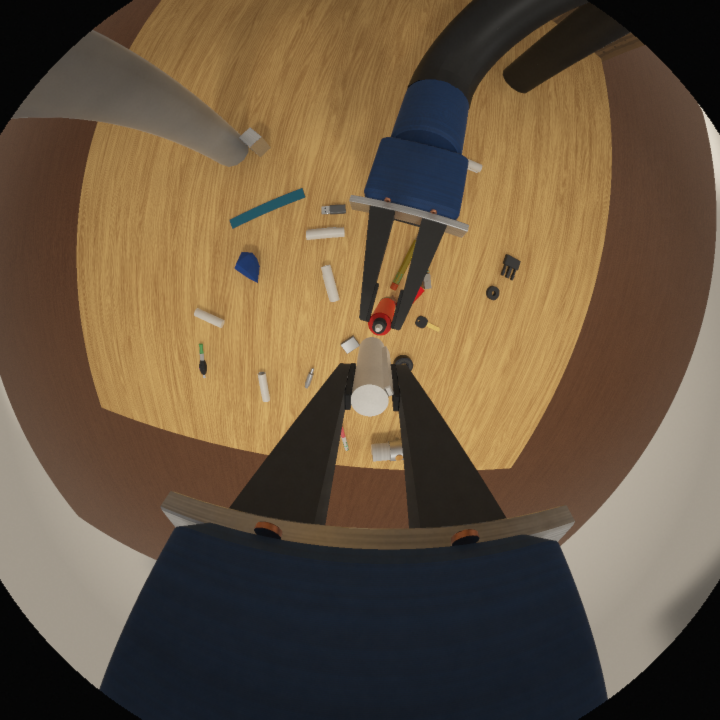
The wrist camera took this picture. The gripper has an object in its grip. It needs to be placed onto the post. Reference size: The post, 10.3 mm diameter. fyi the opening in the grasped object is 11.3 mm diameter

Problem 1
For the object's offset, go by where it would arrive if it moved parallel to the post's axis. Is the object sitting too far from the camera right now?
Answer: Yes
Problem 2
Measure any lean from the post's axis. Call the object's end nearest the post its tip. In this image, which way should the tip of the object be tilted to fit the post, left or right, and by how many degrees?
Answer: Right, 6.4 degrees
